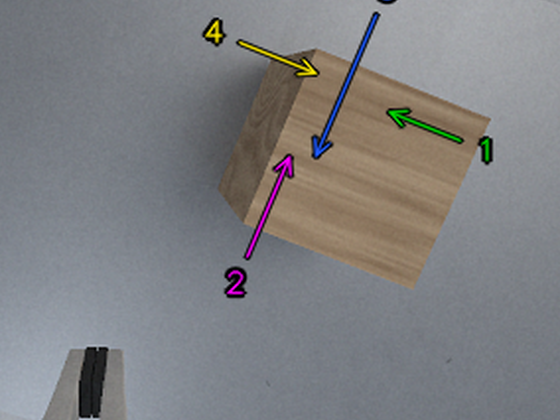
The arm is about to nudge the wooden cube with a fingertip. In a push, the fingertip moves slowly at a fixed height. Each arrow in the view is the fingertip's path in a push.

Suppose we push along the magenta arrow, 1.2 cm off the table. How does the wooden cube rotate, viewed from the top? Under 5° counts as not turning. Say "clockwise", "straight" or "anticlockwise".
clockwise
